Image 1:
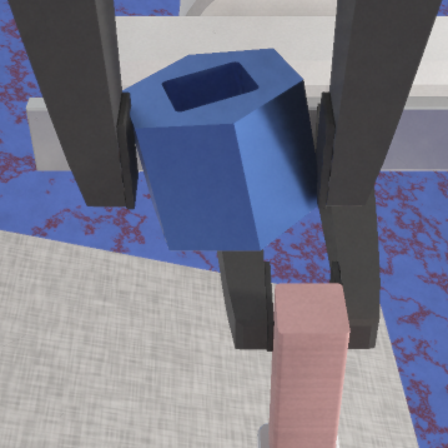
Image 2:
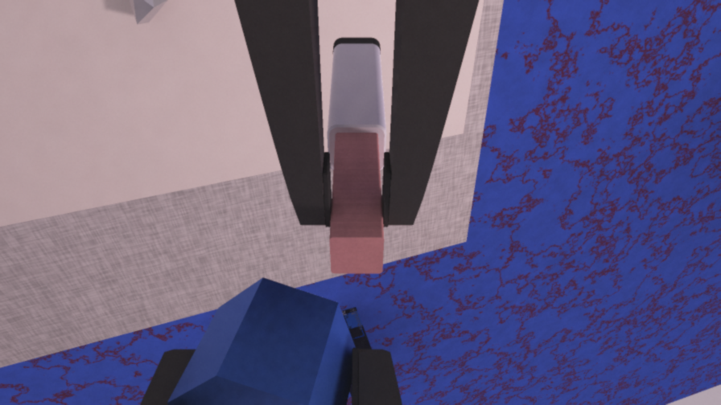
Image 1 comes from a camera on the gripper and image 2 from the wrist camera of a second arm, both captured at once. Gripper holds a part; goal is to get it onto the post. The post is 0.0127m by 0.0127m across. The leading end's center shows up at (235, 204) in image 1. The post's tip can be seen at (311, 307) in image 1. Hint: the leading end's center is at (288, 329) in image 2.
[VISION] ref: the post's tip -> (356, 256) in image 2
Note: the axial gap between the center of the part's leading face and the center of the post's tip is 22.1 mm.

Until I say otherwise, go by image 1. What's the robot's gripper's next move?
Tilt the part's back end 11 deg to the right and 4 deg toward the viewer, pivoting on its leading end. Turn it 15 deg clockwise, as seen from its back end. Move the part 14.0 mm to the right and 0.8 mm toward the viewer. Then push it straight on.
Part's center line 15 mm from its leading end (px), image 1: (217, 126)
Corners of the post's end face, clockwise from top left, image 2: (329, 237), (384, 237), (382, 273), (331, 273)
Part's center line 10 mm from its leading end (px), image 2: (273, 370)
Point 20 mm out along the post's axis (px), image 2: (356, 326)
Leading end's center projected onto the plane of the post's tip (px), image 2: (298, 250)
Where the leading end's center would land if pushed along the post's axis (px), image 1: (234, 300)
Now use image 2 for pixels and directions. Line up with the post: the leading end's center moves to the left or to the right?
Right
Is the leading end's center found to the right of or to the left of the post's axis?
Left
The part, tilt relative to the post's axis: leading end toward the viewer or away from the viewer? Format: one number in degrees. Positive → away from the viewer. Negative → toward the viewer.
+4
